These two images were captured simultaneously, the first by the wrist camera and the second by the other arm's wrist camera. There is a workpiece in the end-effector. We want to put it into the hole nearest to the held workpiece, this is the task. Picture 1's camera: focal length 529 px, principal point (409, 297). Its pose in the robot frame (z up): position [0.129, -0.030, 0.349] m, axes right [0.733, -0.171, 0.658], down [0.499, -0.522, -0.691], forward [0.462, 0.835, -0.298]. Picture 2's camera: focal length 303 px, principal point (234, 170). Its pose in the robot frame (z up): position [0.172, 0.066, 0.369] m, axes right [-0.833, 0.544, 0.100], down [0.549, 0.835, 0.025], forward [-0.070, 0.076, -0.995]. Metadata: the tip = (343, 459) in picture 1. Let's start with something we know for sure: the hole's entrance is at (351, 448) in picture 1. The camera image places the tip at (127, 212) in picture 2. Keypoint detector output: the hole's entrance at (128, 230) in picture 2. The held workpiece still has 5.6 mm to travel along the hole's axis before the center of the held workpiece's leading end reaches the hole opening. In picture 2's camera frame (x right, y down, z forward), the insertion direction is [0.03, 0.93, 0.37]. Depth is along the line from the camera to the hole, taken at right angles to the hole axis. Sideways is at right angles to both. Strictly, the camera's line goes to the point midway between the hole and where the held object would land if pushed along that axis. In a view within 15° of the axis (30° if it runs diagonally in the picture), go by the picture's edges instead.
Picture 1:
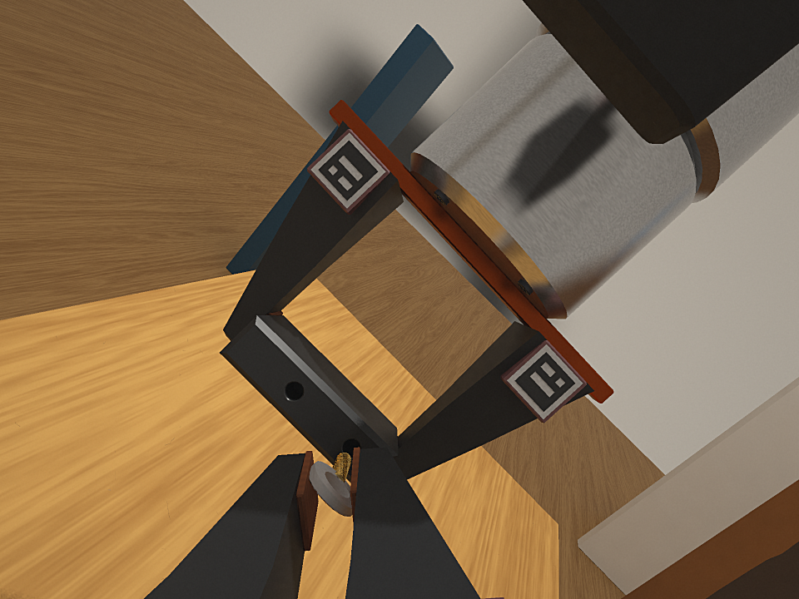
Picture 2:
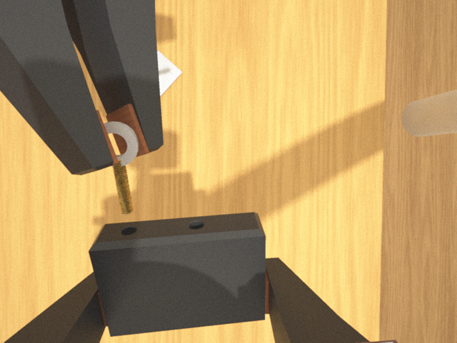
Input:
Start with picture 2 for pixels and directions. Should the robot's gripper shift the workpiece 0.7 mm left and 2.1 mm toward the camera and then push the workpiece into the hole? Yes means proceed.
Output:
Yes. It's already straight, so go ahead.
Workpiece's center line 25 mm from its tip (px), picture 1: (332, 491)
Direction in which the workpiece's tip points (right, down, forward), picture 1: [-0.03, 0.04, 1.00]
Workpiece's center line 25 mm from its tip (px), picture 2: (114, 137)
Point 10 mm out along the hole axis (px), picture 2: (123, 203)
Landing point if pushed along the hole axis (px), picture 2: (130, 226)
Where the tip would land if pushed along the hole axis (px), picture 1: (345, 454)
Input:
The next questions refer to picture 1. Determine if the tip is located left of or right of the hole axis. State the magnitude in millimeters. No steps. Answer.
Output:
Left, 1.5 mm
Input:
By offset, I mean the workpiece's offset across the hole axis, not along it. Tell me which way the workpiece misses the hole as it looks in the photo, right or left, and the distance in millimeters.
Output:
Left, 1.5 millimeters
